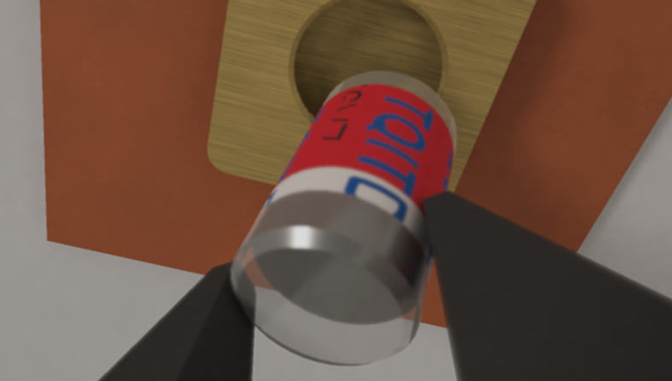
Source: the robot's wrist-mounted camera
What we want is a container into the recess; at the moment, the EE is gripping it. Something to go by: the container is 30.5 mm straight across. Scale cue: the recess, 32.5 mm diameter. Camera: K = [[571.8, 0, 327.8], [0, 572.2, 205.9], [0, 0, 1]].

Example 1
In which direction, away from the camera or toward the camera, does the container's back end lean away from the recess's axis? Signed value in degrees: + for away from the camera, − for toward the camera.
5.8
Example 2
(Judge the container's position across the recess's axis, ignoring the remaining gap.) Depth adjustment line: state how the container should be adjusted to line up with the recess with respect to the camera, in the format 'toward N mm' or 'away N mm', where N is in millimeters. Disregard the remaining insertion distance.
toward 12 mm
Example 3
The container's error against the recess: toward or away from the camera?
Away
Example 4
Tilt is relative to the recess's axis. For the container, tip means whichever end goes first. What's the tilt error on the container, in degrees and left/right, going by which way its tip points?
13.9° right
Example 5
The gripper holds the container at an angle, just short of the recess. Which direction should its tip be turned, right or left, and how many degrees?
Left, 13.9 degrees
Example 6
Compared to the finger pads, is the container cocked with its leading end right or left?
Right
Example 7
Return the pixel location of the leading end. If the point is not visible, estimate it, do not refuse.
(388, 130)
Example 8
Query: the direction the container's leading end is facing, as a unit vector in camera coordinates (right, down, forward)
[0.28, -0.62, 0.74]
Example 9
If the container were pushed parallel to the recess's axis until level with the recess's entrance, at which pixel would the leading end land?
(387, 123)
